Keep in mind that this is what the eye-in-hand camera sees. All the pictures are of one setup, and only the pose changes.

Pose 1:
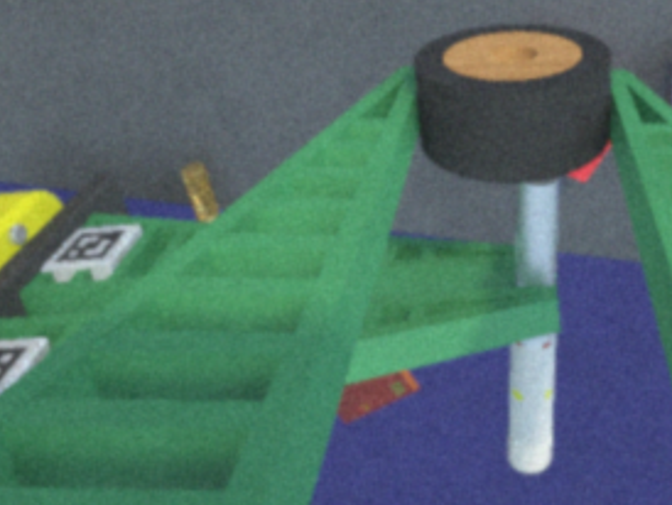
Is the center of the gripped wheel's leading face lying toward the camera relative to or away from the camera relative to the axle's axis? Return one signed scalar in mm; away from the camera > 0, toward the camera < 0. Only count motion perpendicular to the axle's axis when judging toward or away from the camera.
-8.3
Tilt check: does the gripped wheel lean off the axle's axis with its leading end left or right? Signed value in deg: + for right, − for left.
3
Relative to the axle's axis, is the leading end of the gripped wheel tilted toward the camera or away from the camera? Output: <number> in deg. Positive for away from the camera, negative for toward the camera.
-1
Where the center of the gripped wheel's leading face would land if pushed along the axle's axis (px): [514, 195]

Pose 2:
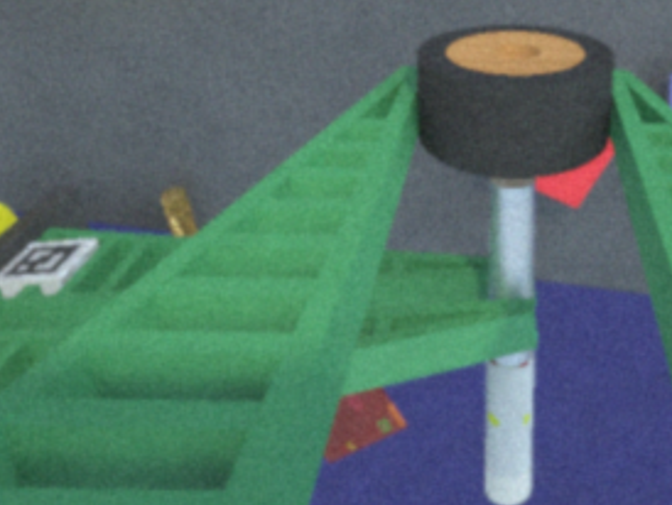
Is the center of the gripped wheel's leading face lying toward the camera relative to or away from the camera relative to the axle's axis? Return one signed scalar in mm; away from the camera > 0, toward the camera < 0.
0.0
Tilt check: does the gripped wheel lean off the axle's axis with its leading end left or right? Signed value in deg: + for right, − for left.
0
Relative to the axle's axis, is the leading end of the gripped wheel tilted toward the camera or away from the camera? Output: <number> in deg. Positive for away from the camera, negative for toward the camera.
0
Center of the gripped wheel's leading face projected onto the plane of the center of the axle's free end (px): [513, 178]

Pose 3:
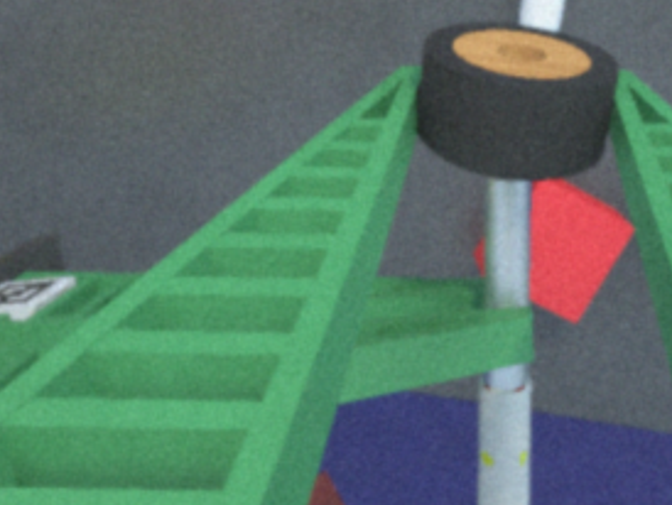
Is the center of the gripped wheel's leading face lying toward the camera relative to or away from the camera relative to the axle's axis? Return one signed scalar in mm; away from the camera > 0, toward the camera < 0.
0.0
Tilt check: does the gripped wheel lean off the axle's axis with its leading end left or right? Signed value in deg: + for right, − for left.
-7
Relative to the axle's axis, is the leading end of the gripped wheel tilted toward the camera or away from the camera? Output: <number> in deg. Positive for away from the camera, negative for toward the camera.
13
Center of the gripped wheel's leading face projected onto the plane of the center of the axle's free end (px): [509, 176]

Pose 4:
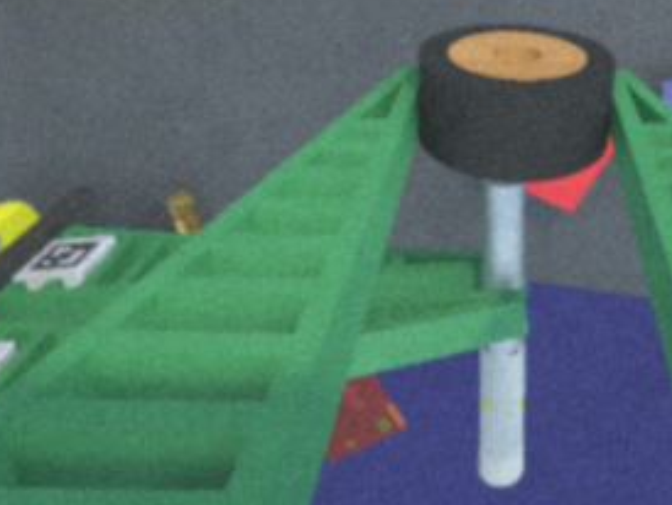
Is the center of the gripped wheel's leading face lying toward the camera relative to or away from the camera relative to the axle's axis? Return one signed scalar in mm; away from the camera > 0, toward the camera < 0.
-10.9
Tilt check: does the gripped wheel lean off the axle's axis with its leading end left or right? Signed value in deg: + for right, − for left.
-2
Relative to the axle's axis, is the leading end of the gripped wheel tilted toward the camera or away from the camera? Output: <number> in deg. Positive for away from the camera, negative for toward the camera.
2
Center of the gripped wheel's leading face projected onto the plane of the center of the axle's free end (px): [511, 202]

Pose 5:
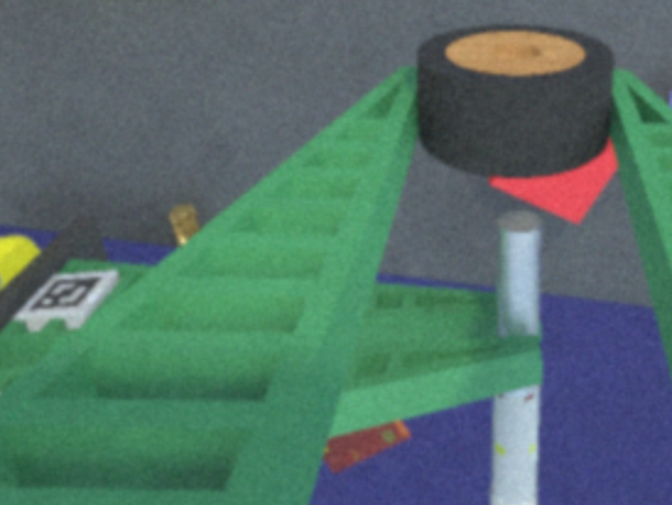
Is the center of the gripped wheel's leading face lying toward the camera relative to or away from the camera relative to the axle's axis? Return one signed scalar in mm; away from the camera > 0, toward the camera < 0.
-3.3
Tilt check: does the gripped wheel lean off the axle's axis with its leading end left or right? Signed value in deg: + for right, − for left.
0
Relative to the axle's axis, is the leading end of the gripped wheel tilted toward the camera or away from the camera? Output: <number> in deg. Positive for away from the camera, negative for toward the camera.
0
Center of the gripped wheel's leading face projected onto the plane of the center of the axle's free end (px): [512, 229]

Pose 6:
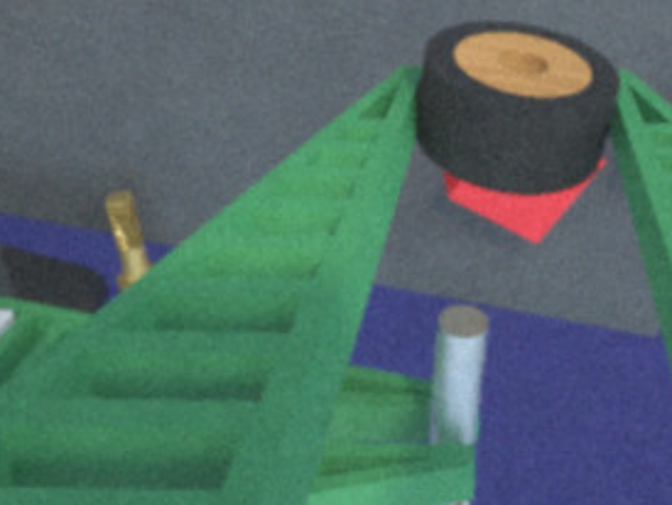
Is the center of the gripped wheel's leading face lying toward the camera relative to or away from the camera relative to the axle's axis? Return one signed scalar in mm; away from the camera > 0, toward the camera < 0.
20.8
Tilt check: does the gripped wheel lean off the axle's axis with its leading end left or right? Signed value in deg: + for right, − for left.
-3
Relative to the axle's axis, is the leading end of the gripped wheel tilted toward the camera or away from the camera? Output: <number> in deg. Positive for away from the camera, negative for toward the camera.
5
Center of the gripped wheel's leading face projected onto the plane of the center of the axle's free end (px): [494, 256]

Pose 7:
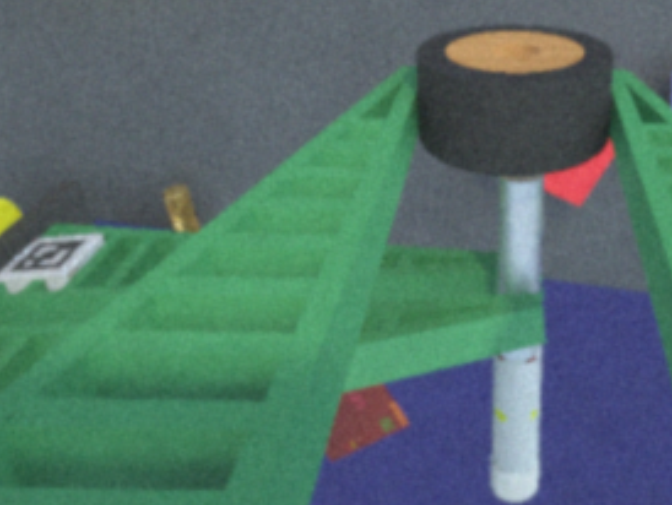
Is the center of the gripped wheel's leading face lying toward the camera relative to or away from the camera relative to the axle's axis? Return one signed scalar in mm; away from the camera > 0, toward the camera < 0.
0.0
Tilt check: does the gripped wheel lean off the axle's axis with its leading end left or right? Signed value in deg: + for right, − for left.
0
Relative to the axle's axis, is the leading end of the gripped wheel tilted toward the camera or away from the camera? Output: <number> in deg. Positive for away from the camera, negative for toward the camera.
-1
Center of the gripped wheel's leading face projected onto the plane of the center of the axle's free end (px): [513, 172]

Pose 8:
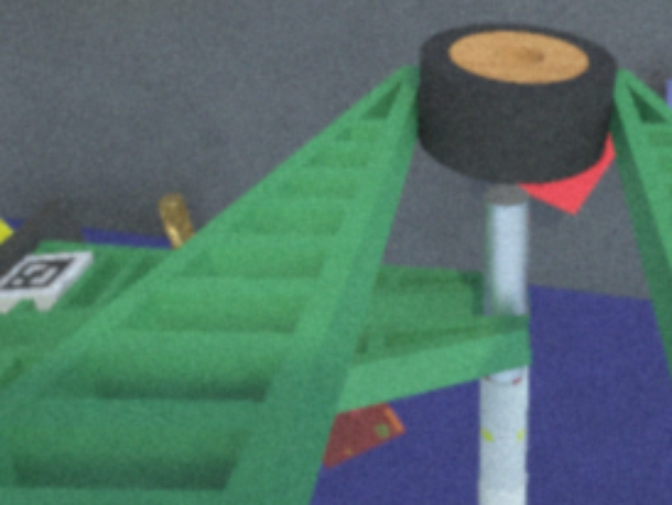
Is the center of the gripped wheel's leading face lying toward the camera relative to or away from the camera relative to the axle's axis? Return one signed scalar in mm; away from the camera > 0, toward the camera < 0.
1.5
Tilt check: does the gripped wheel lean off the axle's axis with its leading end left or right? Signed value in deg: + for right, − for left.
-4
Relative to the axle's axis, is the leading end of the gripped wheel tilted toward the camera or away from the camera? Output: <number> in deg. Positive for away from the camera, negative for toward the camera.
3
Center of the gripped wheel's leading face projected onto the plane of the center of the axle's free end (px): [511, 191]
